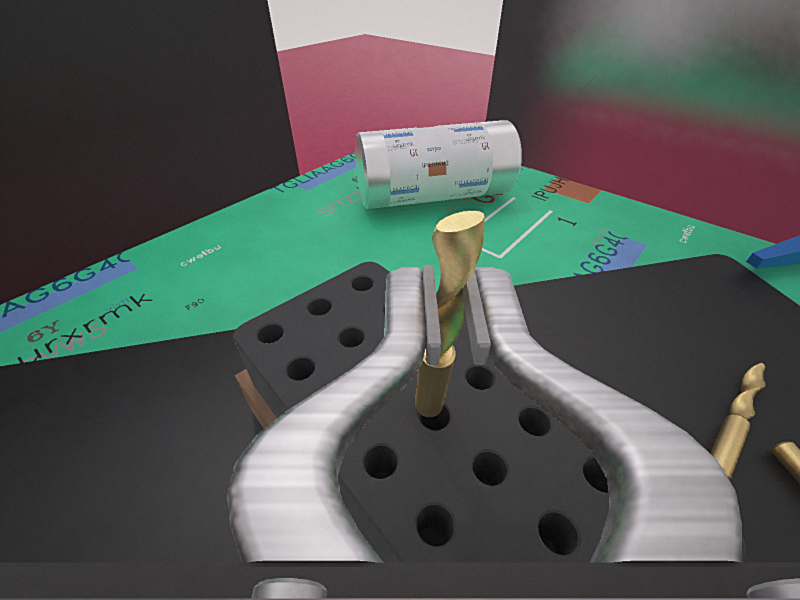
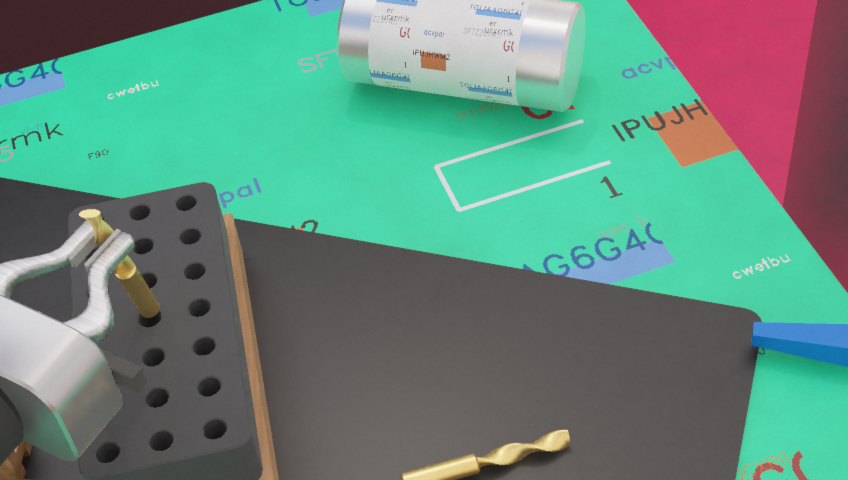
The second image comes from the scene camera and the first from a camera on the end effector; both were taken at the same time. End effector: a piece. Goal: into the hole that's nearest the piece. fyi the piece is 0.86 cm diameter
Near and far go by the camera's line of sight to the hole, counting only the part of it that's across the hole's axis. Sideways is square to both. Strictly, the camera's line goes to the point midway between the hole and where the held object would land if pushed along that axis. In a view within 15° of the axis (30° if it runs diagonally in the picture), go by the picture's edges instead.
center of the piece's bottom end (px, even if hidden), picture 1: (428, 404)
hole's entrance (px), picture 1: (434, 415)
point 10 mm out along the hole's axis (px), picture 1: (436, 396)
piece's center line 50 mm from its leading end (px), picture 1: (445, 309)
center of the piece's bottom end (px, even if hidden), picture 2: (150, 310)
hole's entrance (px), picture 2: (149, 317)
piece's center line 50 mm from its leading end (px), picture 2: (110, 246)
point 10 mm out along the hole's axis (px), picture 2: (144, 302)
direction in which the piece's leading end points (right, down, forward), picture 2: [0.15, 0.54, 0.83]
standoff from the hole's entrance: 0.7 mm
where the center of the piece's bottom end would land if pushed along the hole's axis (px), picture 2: (151, 311)
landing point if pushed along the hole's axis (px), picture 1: (428, 405)
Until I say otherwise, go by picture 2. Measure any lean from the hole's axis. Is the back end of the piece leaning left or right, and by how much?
Left, 7.1°
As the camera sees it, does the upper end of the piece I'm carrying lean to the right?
No
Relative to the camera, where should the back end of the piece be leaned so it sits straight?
Away from the camera
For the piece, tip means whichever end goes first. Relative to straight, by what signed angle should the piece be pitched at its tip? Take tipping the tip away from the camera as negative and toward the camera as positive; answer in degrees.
+6.3°
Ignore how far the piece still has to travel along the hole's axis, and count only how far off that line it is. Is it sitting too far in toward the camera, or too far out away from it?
Too far out away from it
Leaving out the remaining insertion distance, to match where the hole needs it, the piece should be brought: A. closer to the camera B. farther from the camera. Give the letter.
A
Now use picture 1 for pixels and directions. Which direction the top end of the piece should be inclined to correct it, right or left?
It should be inclined to the left.
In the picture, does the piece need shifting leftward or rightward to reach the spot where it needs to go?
It needs shifting rightward.
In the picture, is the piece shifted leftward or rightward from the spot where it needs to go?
It's shifted leftward.
